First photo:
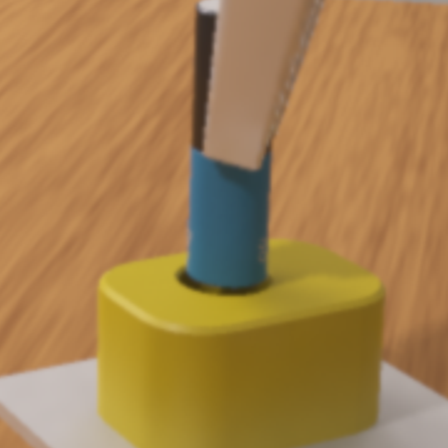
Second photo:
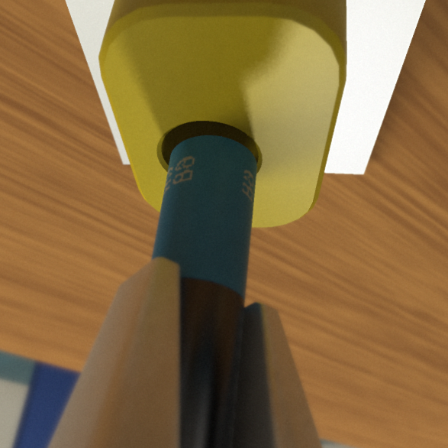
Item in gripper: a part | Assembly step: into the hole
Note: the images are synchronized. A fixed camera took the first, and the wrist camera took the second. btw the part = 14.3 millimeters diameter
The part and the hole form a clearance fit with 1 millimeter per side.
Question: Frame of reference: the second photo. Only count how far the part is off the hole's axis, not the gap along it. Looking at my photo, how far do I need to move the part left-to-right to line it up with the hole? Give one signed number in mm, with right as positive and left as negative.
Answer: -1 mm
